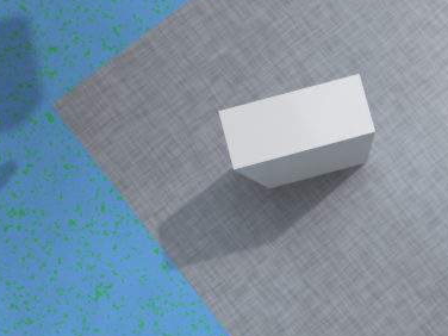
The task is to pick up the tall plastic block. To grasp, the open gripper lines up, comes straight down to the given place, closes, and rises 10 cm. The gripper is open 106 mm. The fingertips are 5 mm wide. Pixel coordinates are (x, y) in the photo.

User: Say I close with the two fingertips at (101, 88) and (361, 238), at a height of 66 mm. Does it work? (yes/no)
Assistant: no
